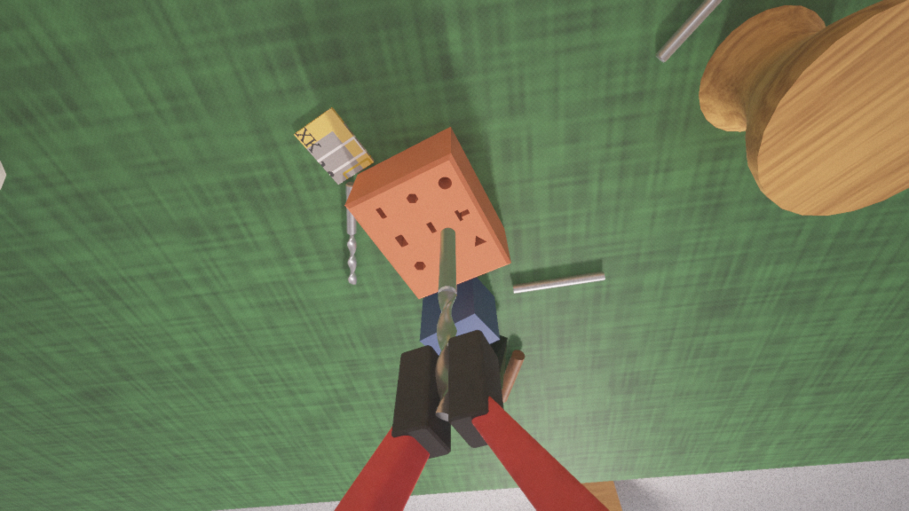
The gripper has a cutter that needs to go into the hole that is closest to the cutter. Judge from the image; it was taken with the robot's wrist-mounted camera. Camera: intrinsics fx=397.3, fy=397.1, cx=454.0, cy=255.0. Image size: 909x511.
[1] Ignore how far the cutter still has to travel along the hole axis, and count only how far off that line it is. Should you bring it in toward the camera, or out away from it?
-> Out away from it
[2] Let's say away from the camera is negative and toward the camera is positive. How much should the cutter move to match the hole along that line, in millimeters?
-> -1.9 mm
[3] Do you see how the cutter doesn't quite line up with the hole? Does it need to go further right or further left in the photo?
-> It needs to go further left.
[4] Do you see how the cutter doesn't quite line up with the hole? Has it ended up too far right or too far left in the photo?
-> It's ended up too far right.
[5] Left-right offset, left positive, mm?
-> -1.5 mm
